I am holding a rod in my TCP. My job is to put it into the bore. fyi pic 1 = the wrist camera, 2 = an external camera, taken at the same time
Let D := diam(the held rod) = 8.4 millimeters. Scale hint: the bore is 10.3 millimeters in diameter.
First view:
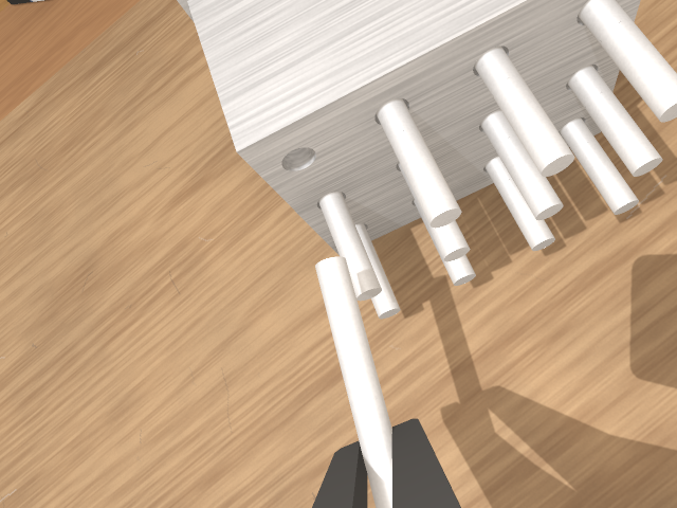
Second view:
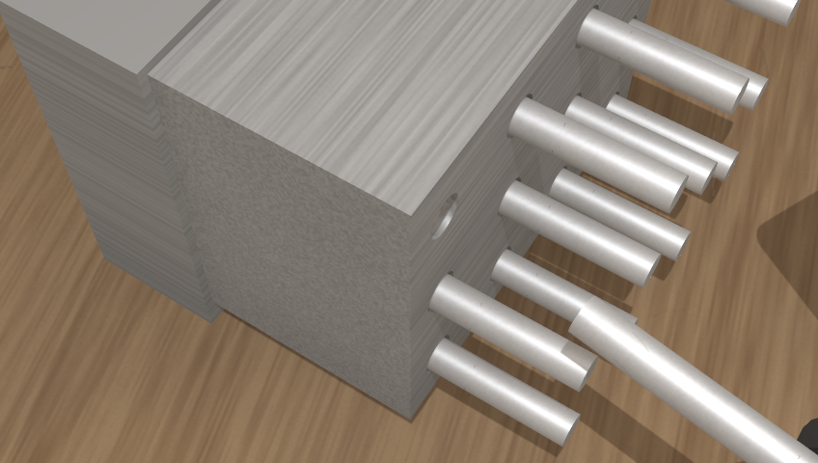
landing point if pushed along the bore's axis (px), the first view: [294, 168]
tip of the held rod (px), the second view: [581, 313]
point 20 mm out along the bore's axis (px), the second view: [535, 265]
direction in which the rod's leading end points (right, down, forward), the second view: [-0.77, -0.57, 0.29]
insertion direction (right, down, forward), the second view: [-0.84, -0.46, 0.29]

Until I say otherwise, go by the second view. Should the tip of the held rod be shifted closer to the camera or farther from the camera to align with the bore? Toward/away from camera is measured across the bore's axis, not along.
closer

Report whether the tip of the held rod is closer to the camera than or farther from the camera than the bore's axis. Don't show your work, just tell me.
farther
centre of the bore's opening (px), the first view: [299, 159]
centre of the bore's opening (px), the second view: [444, 216]

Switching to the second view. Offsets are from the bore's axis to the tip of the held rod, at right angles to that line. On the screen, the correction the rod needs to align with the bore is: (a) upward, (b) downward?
(a) upward
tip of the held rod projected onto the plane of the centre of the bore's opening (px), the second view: [436, 235]
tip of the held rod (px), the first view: [330, 262]
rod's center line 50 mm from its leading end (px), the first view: [382, 459]
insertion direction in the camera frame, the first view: [-0.34, -0.85, 0.40]

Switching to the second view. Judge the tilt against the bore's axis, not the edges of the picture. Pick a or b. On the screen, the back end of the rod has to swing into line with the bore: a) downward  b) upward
b

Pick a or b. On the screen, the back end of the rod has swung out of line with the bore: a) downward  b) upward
a
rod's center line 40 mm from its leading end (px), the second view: [767, 448]

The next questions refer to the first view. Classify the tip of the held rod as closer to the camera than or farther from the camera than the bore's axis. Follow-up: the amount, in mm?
farther, 3.5 mm

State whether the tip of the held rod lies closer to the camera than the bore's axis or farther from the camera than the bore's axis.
farther
